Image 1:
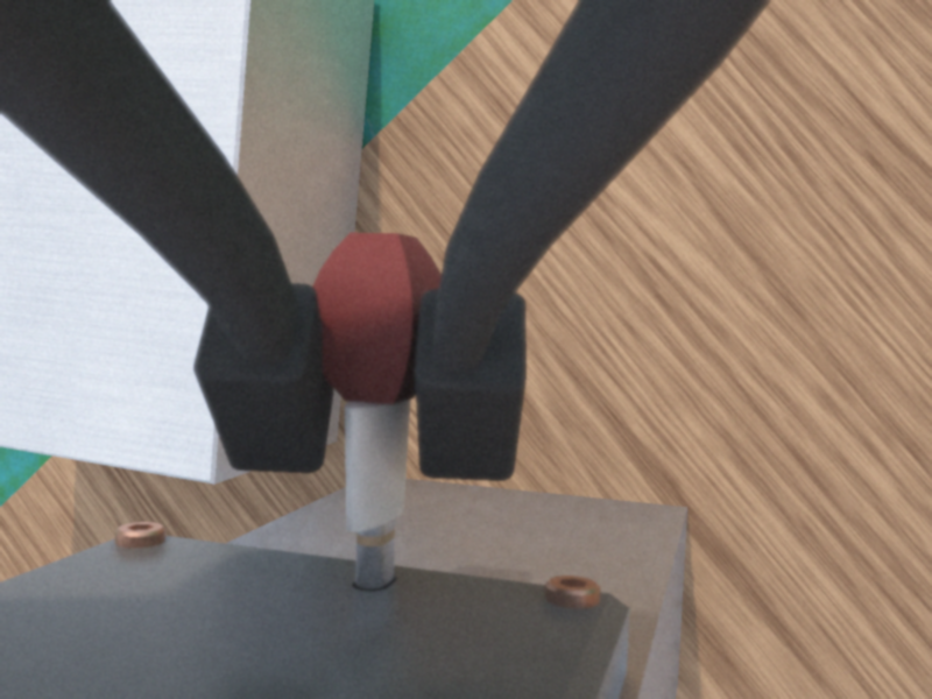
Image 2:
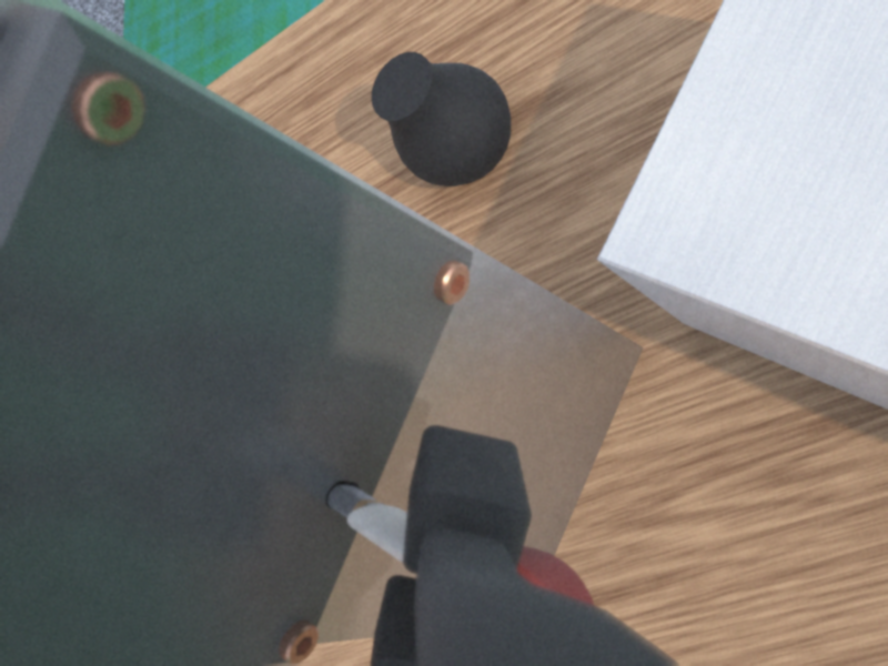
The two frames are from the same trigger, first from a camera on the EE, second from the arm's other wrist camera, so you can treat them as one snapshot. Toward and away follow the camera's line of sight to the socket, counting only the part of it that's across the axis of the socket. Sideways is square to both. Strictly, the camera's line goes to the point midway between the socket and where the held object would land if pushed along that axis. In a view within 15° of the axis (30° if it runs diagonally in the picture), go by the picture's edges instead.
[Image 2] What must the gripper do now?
It's lined up and straight, so push it straight in.
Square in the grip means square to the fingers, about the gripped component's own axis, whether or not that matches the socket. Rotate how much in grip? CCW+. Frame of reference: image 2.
+16.2°
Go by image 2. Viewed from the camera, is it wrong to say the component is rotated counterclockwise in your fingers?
Yes
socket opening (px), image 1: [374, 581]
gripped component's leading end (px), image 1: [374, 581]
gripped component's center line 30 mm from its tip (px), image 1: [382, 305]
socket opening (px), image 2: [342, 495]
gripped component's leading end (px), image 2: [342, 496]
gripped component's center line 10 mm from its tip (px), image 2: [396, 529]
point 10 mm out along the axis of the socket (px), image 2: [396, 529]
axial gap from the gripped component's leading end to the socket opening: 0.2 mm
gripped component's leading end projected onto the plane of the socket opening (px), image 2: [341, 495]
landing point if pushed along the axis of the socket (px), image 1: [374, 582]
